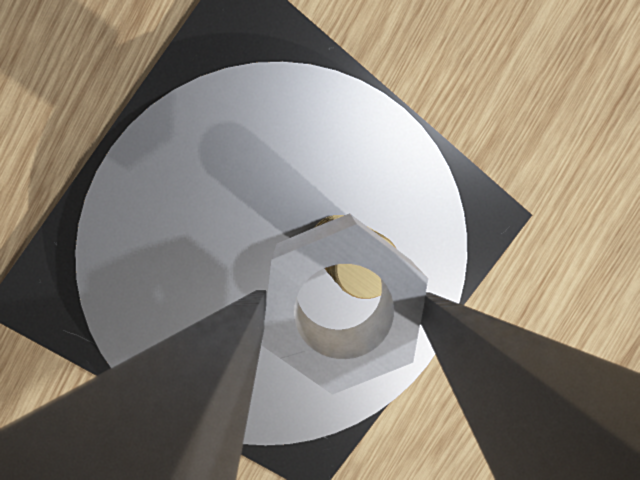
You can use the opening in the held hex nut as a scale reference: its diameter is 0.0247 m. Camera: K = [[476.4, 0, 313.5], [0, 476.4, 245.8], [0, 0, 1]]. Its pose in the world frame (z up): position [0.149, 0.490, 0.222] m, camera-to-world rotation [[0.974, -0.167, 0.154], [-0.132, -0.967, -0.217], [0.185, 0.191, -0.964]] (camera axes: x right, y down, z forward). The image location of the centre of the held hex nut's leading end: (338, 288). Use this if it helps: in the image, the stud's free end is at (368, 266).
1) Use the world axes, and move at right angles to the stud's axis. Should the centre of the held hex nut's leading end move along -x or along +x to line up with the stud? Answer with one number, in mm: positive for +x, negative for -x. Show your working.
Move right ≈ 15.3 mm, along [0.99, -0.13, 0.00]
Move down in the image ≈ -1.0 mm, along [-0.13, -0.99, 0.00]
x: 15.3 × 0.99 + -1.0 × -0.13 = 15.3 mm
Answer: 15.3
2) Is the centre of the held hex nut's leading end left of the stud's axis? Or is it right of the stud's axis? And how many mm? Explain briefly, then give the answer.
Leading end at (338, 288), stud at (368, 266)
Gap along the axis ≈ 20.5 mm
Pushed straight on, it lands at (324, 271)
Its miss has a component of 44.5 px left
Scale that way ≈ 2.92 px/mm
Offset = 44.5 / 2.92 = 15.2 mm
Answer: left, 15.2 mm
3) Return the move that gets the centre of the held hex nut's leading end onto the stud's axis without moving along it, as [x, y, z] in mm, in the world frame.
[15.3, -1.1, 0.0]
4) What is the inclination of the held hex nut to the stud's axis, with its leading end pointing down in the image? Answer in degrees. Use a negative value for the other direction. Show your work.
Leading end at (338, 288)
20 mm back along its center line: (344, 311)
If it were straight, that would be at (357, 311)
The difference has a component of 0.2 px down in the image
At about 3.85 px/mm, that's 0.2 / 3.85 = 0.1 mm
Its back end leans asin(0.1 / 20) = 0° that way
Answer: 0
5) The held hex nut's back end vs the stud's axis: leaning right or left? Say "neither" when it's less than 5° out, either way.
left
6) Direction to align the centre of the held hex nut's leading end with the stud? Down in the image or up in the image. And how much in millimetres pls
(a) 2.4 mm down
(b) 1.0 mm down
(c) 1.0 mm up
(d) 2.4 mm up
c
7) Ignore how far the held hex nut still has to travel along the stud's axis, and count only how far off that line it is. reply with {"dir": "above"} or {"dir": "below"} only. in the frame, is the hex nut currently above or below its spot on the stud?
{"dir": "below"}
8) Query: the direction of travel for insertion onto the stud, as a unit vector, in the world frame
[0.00, 0.00, -1.00]
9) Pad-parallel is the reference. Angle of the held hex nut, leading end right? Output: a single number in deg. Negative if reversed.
0
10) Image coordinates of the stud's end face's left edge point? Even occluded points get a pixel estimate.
(337, 268)
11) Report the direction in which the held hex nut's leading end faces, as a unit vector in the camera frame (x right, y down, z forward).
[-0.01, -0.20, 0.98]
